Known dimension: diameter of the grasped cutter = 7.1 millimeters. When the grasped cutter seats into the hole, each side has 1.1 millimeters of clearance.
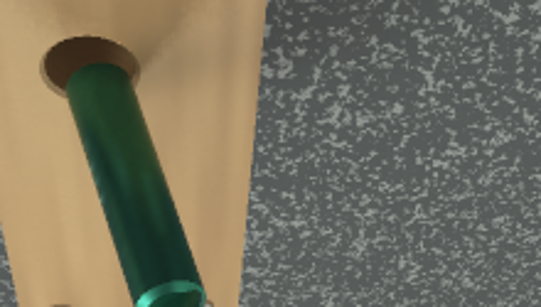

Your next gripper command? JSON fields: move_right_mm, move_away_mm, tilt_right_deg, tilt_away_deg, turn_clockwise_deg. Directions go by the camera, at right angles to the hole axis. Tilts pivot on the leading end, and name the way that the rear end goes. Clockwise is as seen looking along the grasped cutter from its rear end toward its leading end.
{"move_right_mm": -0.6, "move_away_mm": -1.1, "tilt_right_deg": -10, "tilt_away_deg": 7, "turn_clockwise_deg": 0}
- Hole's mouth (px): x=90, y=71
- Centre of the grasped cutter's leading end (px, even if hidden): x=97, y=84
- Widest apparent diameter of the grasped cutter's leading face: 53 px
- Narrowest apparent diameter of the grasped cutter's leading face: 41 px
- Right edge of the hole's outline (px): x=135, y=71
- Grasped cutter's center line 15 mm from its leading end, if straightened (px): x=108, y=203
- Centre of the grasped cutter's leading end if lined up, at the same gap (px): x=91, y=77
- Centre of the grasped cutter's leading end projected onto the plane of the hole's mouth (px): x=97, y=78
